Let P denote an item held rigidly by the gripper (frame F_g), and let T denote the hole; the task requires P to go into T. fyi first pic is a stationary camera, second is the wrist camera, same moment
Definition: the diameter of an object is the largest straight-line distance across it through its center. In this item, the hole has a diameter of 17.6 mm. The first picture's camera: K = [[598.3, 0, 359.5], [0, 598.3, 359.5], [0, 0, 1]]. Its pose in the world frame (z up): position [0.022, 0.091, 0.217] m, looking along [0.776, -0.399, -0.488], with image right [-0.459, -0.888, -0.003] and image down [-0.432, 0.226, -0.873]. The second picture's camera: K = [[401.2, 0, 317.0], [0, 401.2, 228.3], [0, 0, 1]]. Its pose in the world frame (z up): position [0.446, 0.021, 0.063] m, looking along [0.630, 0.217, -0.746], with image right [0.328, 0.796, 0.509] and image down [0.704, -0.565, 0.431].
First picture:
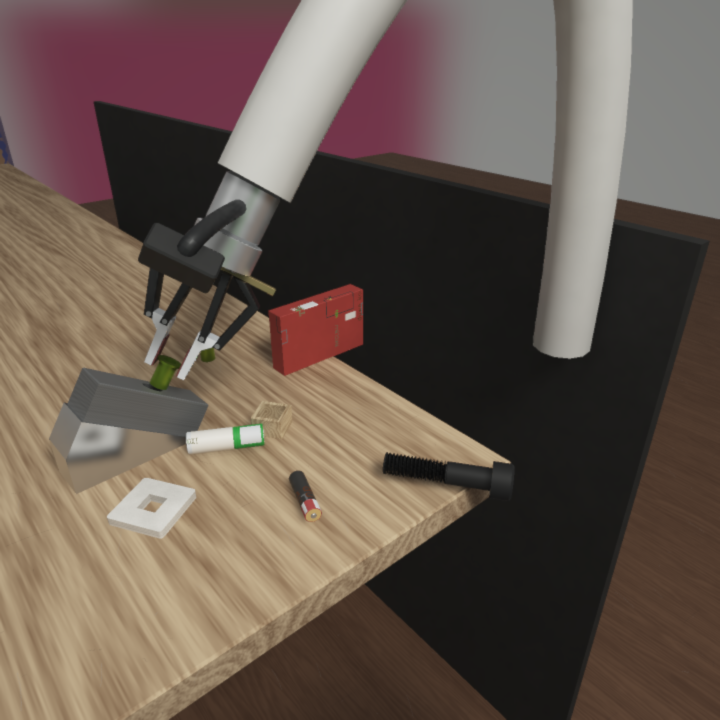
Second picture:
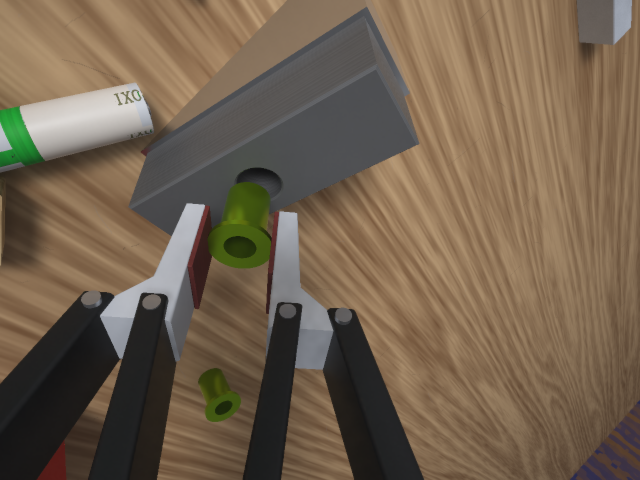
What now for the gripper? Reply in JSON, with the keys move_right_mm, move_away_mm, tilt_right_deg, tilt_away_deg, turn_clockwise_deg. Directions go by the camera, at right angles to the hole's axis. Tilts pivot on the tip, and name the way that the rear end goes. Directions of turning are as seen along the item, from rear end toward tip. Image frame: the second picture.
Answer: {"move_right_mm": 3.4, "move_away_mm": -5.8, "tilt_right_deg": 3, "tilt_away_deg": 5, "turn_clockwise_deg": 0}
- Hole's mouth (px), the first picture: (152, 386)
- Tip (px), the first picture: (158, 385)
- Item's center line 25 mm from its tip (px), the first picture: (169, 361)
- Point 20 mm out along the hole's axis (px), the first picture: (160, 367)
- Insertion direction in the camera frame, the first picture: [-0.41, 0.91, 0.07]
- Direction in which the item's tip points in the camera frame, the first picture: [-0.47, 0.87, 0.15]
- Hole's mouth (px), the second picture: (259, 186)
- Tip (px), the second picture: (249, 199)
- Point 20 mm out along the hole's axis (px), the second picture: (256, 224)
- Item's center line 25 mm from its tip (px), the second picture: (240, 245)
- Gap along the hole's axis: 2.0 mm
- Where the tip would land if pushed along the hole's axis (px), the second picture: (249, 195)
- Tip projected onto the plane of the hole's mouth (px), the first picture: (157, 387)
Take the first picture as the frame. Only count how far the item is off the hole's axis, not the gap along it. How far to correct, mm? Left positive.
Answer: 4.3 mm
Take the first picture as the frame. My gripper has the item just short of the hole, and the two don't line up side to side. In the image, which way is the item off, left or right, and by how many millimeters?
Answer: Right, 4.3 mm
